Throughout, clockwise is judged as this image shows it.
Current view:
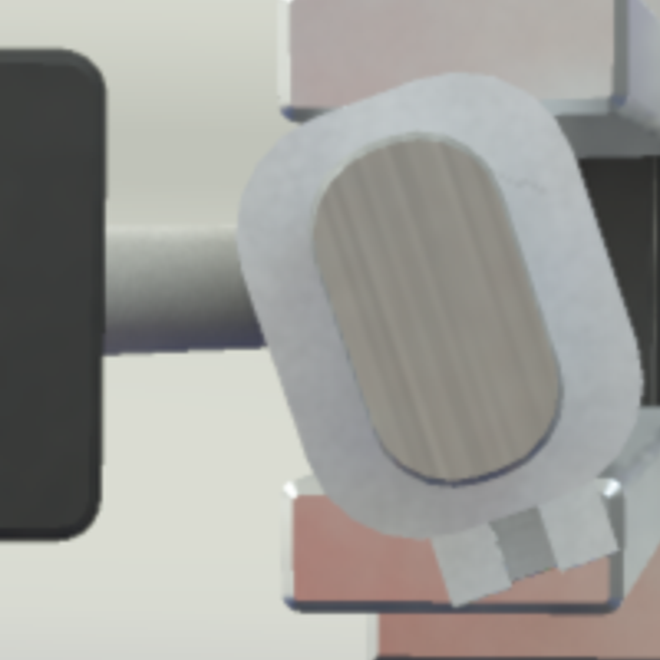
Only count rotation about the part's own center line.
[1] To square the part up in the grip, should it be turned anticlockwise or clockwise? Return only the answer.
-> Clockwise
